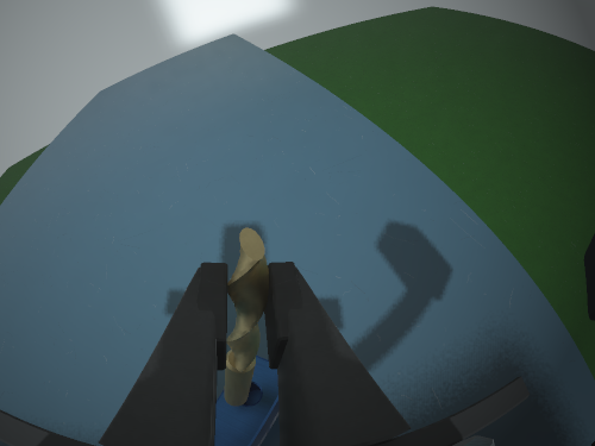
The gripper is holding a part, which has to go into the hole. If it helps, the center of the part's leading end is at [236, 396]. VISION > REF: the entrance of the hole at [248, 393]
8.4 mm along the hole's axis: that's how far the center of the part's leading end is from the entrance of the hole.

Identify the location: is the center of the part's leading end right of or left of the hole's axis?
left
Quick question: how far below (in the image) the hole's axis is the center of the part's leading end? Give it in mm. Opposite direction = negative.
+2
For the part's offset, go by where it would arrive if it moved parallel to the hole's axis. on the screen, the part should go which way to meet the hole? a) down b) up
b
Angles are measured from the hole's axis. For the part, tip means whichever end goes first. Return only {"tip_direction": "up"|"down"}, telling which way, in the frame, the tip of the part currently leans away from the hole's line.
{"tip_direction": "down"}
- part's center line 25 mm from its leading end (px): [238, 378]
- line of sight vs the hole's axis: 13 deg
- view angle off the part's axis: 18 deg
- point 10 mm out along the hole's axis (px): [244, 391]
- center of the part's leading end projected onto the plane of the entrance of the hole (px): [239, 398]
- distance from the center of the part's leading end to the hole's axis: 5 mm
